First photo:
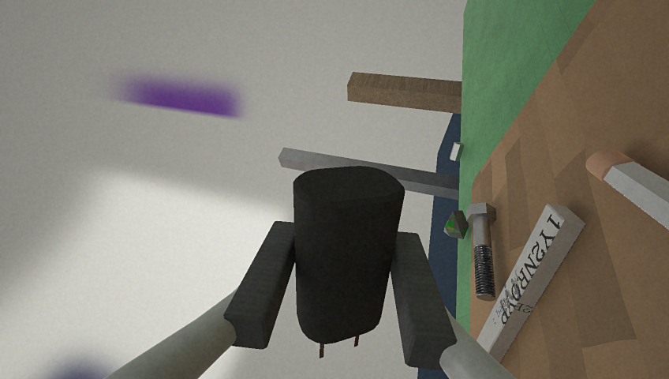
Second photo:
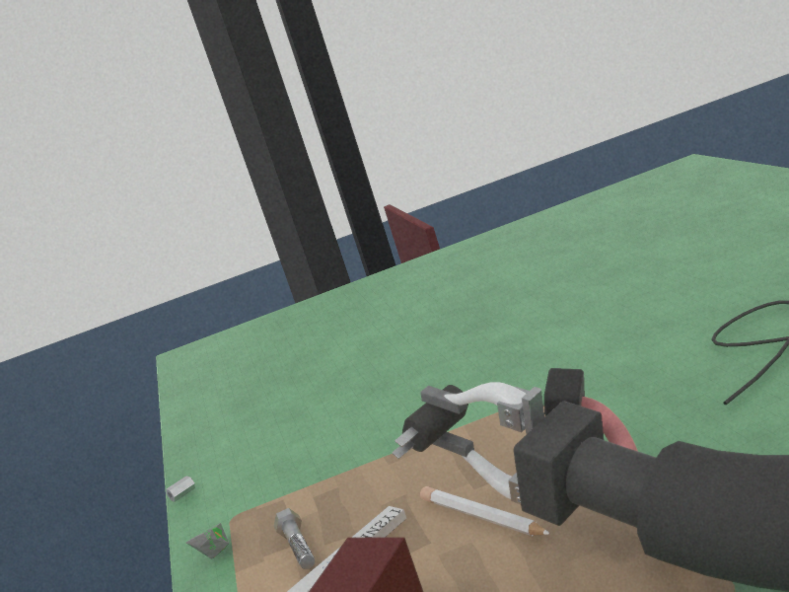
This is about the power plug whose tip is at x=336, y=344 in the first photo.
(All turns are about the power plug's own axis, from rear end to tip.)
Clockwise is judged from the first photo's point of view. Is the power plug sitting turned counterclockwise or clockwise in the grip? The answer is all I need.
counterclockwise
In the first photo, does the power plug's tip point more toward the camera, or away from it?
away
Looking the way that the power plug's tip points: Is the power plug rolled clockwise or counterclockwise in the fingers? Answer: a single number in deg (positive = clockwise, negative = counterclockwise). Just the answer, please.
-23.9
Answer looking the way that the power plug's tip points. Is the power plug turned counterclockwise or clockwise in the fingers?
counterclockwise
